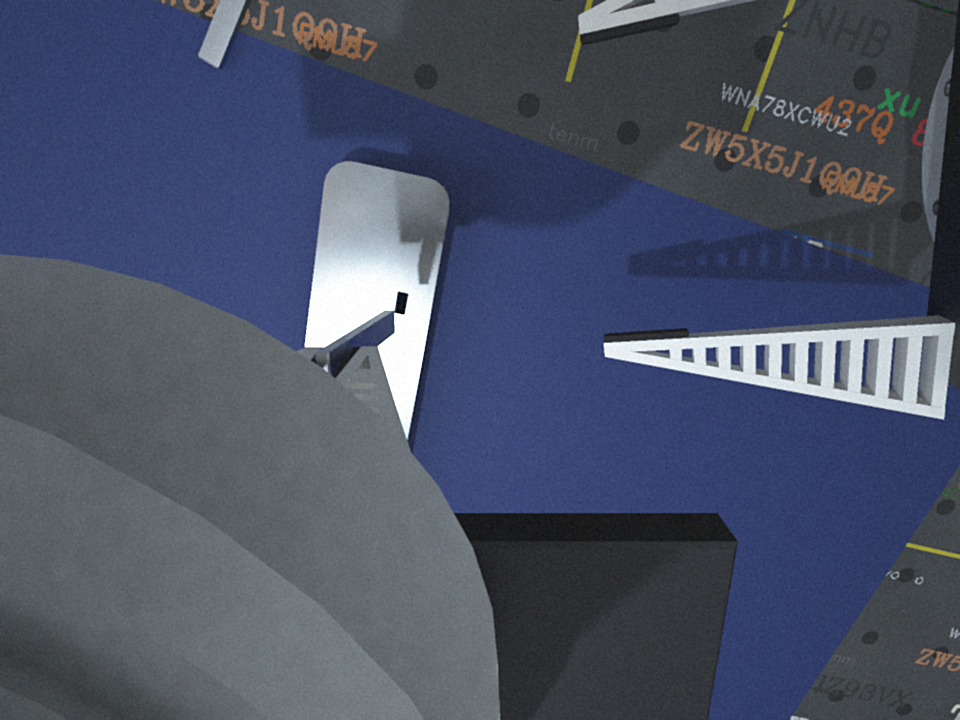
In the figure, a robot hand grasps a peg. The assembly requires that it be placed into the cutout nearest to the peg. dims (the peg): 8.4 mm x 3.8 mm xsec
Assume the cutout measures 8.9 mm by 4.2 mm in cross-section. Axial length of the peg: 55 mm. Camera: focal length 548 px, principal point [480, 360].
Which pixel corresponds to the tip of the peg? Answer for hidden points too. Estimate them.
[390, 321]

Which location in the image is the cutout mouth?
[401, 303]

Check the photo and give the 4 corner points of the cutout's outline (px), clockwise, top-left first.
[397, 291], [408, 293], [404, 314], [394, 312]

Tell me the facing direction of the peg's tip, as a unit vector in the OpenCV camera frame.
[0.17, -0.29, 0.94]

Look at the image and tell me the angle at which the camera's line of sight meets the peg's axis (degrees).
23

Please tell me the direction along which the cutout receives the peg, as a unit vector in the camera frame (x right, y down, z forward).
[0.00, -0.30, 0.95]

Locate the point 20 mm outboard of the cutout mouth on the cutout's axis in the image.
[394, 313]

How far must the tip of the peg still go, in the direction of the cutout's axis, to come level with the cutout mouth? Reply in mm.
Unclear from nearly end-on: roughly 28 to 52 mm. A look from the side would help.

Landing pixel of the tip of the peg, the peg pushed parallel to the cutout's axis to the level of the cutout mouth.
[402, 302]

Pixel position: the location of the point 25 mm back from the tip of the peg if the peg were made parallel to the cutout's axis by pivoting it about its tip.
[377, 340]

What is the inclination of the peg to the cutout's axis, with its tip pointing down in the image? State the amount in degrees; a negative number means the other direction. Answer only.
0

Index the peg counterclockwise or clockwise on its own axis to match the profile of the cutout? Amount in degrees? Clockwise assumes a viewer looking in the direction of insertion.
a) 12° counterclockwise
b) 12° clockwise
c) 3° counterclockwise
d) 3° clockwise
b

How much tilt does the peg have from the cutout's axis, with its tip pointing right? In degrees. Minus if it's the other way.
10

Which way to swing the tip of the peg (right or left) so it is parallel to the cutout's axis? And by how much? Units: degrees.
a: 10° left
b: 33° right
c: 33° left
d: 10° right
a
